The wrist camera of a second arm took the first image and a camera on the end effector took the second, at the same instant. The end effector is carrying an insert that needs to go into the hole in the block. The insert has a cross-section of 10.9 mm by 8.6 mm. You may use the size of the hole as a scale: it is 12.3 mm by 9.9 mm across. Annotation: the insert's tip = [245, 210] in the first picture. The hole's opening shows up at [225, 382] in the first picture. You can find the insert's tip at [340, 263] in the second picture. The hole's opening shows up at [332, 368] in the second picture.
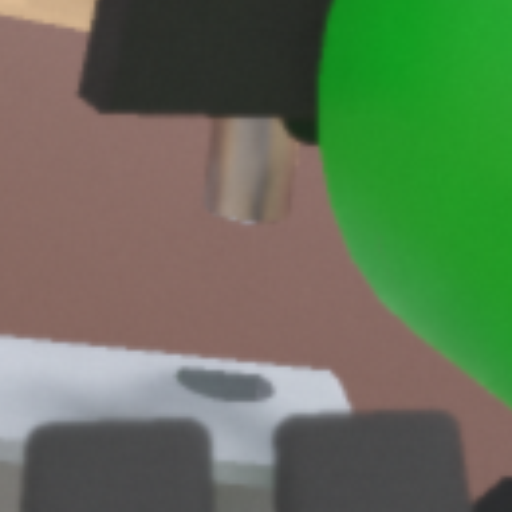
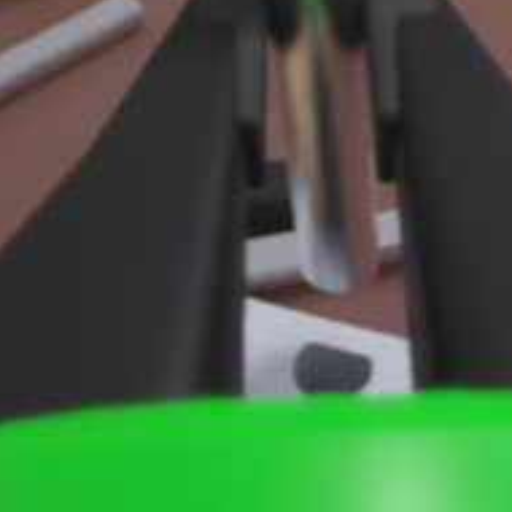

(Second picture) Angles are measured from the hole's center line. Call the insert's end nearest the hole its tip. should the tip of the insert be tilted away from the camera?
yes
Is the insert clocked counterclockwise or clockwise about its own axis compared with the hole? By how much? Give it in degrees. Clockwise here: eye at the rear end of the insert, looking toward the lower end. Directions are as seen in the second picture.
22° counterclockwise
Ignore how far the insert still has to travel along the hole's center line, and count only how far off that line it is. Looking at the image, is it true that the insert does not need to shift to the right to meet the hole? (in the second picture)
Yes
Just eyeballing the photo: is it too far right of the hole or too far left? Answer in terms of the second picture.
It's too far right.
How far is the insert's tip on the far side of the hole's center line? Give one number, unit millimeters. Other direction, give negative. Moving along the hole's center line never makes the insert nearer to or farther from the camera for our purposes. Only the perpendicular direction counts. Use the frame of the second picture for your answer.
5.0
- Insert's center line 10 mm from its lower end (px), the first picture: [255, 131]
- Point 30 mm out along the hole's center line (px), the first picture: [264, 149]
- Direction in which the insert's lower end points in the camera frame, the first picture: [-0.11, 0.97, 0.20]
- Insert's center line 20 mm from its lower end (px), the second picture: [330, 164]
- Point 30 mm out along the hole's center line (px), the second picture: [323, 250]
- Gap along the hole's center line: 20.5 mm
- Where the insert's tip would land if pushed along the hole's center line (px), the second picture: [344, 340]
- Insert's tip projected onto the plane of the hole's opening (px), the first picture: [219, 365]
